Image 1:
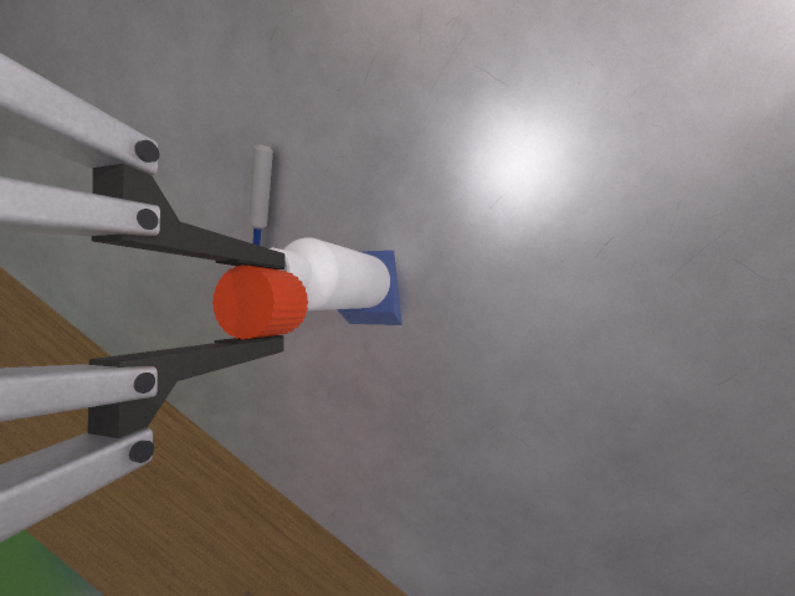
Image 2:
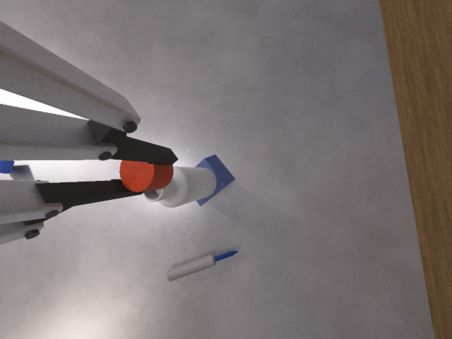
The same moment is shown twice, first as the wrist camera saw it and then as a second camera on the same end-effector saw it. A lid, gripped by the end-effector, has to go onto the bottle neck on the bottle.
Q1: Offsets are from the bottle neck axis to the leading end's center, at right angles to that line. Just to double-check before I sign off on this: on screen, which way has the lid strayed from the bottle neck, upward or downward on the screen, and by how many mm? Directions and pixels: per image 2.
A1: Upward, 12 mm
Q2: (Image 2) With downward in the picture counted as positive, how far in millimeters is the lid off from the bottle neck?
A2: -12 mm
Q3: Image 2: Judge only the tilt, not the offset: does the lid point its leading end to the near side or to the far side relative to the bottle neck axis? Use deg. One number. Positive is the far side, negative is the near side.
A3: -1
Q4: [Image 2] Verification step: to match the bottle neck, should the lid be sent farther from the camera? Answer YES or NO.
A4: YES
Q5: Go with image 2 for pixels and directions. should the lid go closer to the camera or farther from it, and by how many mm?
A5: farther from the camera, 7 mm
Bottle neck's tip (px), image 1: (271, 270)
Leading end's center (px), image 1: (280, 302)
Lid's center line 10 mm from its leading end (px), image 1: (262, 302)
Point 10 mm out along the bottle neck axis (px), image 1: (253, 267)
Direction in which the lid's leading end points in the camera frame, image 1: [0.29, 0.01, 0.96]
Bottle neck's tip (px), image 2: (152, 189)
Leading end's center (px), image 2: (157, 171)
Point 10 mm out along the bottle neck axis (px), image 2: (142, 190)
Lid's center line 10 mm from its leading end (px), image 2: (147, 171)
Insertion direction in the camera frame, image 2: [0.26, 0.00, 0.96]
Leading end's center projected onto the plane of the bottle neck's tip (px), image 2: (159, 171)
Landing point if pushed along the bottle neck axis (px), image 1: (283, 302)
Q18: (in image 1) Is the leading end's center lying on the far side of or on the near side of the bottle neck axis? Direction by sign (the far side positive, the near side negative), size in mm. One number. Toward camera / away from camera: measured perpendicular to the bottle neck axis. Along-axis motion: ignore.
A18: -6
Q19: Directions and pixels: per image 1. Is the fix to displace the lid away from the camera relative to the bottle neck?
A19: Yes
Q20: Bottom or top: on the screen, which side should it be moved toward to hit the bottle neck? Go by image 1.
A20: top
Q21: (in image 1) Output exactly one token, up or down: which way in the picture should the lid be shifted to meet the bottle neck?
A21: up
